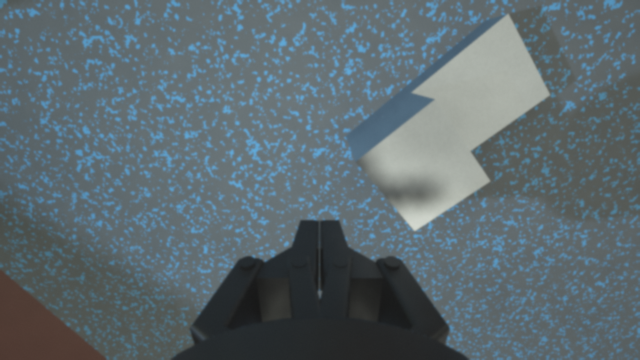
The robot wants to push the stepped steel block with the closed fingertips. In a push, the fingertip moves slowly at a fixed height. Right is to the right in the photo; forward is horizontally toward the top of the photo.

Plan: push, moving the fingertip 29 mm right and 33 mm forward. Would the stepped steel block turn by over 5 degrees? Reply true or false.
true
